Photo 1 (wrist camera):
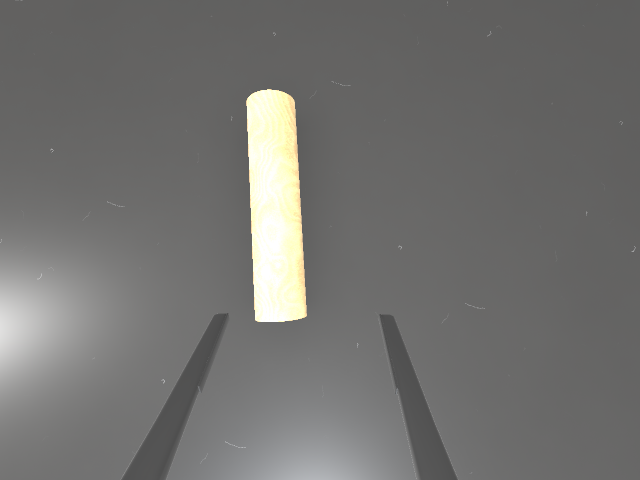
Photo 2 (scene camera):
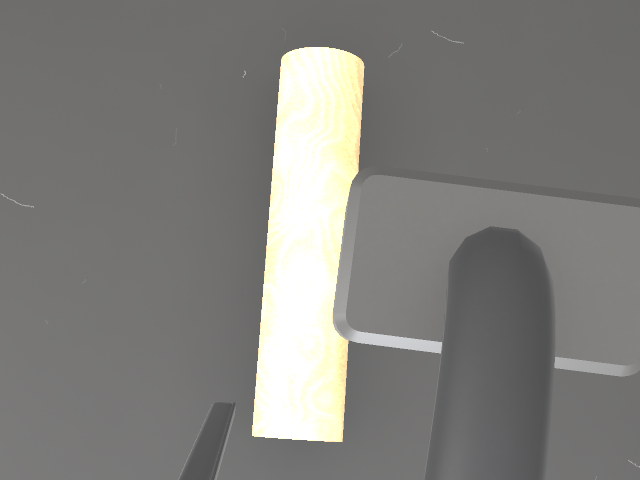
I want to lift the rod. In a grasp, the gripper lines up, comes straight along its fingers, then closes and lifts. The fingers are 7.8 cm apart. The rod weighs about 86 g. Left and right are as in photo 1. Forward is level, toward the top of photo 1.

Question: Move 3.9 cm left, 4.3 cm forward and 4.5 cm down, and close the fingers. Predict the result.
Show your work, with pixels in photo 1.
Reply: Open fingertips: [194, 242] and [307, 243]
Their height above the table: 2.1 cm
Way in: clear.
The fingers overlap it by 1.9 cm from their tips.
Width at the pads: 3.3 cm
Once gripped, the pads press on it about 5° from head-on.
Weight: about 86 g
Center of mass: [276, 206]
The pads can hold that.
Answer: It's held firmly, and lifts cleanly.

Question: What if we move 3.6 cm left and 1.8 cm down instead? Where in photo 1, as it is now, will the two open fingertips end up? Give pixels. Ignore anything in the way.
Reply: [176, 311] and [310, 312]

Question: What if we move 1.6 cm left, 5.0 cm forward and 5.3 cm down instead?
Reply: [232, 233] and [341, 234]

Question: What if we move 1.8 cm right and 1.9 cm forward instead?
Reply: [263, 278] and [411, 279]

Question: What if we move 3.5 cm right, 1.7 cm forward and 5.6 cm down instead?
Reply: [303, 279] and [413, 279]

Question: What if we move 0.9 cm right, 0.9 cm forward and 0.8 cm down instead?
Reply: [249, 297] and [391, 298]

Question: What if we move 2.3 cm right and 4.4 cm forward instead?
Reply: [275, 231] and [421, 232]
